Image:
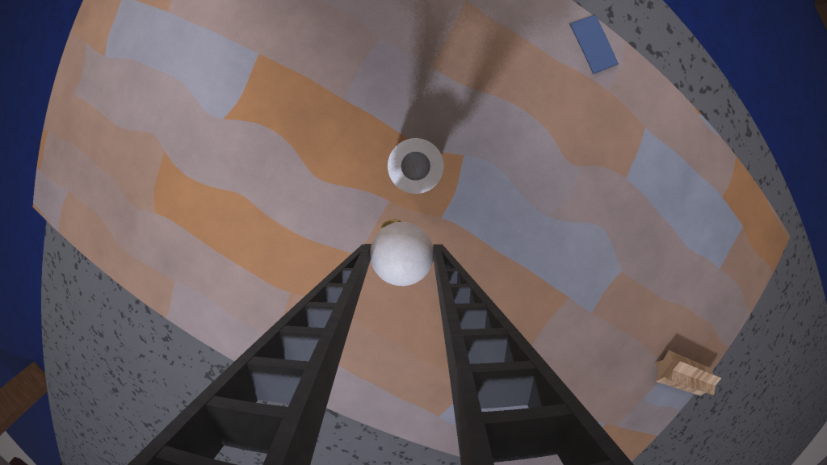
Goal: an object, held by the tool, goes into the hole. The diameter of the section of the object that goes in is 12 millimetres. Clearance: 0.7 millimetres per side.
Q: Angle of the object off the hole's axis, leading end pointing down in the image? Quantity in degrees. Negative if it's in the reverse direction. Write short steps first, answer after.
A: Leading end at (392, 232)
30 mm back along its center line: (403, 258)
If it were straight, that would be at (387, 255)
The difference has a component of 3.4 px down in the image
At about 2.78 px/mm, that's 3.4 / 2.78 = 1.2 mm
Its tail end leans asin(1.2 / 30) = 2° that way, so its leading end points up in the image
Answer: -2

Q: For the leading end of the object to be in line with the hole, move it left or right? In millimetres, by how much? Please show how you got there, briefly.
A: Leading end at (392, 232), hole at (415, 166)
Gap along the axis ≈ 19.9 mm
Pushed straight in, it lands at (395, 221)
Its miss has a component of 20.8 px left
Scale that way ≈ 2.15 px/mm
Offset = 20.8 / 2.15 = 9.7 mm
Answer: right, 9.7 mm

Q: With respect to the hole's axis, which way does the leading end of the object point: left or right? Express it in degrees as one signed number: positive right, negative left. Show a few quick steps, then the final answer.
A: Leading end at (392, 232)
30 mm back along its center line: (403, 258)
If it were straight, that would be at (387, 255)
The difference has a component of 15.7 px right
At about 2.94 px/mm, that's 15.7 / 2.94 = 5.3 mm
Its tail end leans asin(5.3 / 30) = 10° that way, so its leading end points left
Answer: -10

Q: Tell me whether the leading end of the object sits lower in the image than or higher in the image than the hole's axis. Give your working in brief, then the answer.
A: Leading end at (392, 232), hole at (415, 166)
Gap along the axis ≈ 19.9 mm
Pushed straight in, it lands at (395, 221)
Its miss has a component of 55.1 px down in the image
Scale that way ≈ 2.12 px/mm
Offset = 55.1 / 2.12 = 26.0 mm
Answer: lower

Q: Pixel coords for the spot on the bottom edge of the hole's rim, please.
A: (415, 180)

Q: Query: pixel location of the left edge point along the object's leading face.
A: (379, 232)

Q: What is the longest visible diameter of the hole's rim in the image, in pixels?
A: 29 px

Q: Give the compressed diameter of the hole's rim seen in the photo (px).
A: 29 px

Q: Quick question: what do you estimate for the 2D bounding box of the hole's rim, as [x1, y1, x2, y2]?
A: [401, 151, 430, 180]

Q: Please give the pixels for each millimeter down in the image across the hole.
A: 2.2

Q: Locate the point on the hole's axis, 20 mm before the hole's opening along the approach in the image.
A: (415, 170)

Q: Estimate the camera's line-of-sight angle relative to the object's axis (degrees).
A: 19°

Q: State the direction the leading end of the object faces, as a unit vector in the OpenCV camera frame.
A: [-0.18, -0.30, 0.94]

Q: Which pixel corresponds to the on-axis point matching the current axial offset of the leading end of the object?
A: (415, 170)

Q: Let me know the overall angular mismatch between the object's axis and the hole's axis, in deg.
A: 11°
